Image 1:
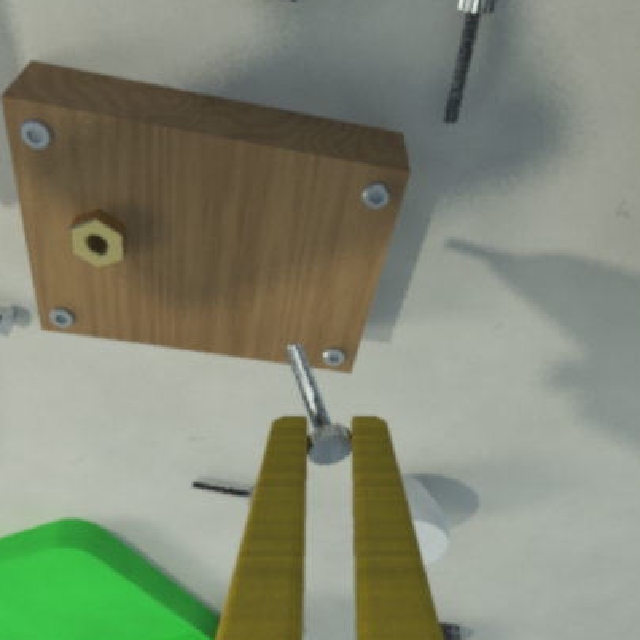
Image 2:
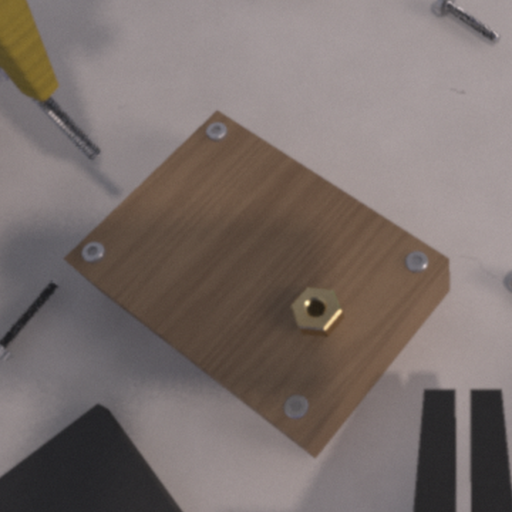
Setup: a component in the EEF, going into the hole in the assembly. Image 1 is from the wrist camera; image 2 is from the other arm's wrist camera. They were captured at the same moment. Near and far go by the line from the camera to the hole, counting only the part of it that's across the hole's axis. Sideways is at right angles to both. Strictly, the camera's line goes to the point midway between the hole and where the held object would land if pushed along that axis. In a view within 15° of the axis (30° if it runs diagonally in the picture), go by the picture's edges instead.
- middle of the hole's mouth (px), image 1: x=96, y=245
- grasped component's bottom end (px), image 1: x=294, y=349
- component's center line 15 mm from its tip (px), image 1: x=317, y=413
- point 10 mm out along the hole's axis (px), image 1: x=83, y=273
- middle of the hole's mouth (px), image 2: x=315, y=307
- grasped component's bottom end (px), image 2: x=94, y=154
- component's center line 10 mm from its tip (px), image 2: x=57, y=114
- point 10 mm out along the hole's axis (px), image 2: x=306, y=288
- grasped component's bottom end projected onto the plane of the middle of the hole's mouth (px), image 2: x=161, y=238
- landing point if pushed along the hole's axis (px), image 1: x=300, y=245
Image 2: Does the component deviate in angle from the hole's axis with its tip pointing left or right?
right
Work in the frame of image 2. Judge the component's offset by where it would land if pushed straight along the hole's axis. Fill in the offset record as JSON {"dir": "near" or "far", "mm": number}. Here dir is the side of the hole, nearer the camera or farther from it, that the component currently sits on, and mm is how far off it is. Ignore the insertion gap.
{"dir": "far", "mm": 36.3}
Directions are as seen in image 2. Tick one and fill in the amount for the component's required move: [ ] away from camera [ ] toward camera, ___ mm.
Toward camera, 36.3 mm
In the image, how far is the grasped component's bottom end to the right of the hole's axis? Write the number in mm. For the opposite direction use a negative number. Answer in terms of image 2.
-20.2
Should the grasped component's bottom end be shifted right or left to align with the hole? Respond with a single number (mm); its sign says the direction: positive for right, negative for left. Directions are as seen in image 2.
20.2
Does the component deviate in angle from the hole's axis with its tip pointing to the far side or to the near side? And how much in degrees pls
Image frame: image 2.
15° to the near side
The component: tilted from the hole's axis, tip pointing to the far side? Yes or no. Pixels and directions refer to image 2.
no
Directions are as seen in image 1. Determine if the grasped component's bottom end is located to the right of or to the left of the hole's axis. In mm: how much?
39.1 mm right
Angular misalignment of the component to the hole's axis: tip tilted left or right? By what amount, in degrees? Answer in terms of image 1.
16° left
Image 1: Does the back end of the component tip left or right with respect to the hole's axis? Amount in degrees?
16° right
